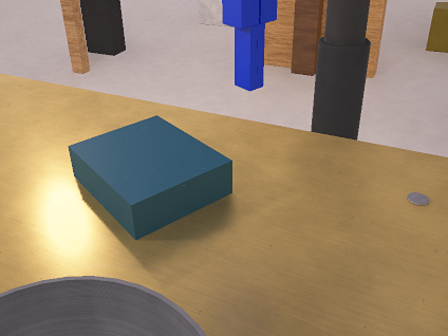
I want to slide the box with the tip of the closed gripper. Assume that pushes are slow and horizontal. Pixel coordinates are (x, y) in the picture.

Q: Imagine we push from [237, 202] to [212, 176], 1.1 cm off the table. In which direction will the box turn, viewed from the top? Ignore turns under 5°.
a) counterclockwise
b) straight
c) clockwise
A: a
